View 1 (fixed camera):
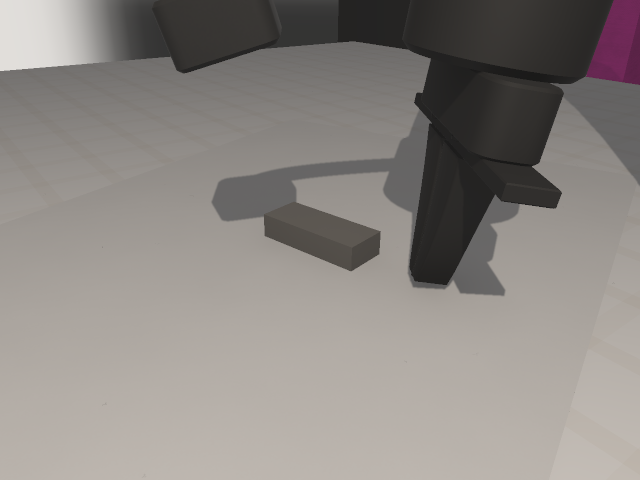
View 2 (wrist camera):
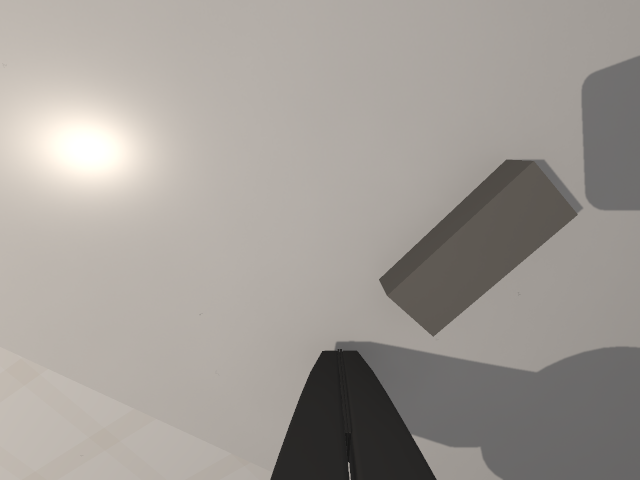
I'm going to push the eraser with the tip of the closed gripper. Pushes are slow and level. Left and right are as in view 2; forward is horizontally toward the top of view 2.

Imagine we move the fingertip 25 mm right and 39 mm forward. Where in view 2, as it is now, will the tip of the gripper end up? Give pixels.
[410, 271]

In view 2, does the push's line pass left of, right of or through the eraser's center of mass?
Left of it

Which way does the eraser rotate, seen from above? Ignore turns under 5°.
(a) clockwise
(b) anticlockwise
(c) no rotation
a
